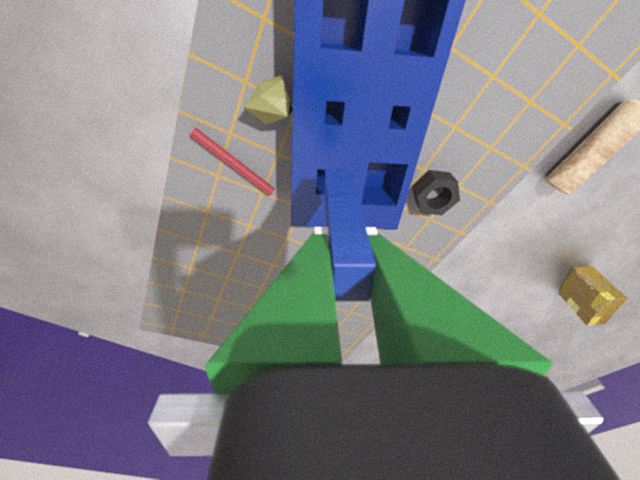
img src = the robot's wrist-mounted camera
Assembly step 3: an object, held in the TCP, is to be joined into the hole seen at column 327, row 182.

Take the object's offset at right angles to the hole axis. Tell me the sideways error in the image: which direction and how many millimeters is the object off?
Right, 5.3 mm

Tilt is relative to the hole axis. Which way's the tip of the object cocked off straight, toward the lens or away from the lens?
Away

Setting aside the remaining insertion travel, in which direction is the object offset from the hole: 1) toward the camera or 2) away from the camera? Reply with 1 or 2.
1

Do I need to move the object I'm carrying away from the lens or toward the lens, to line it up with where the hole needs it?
I need to move it away from the lens.
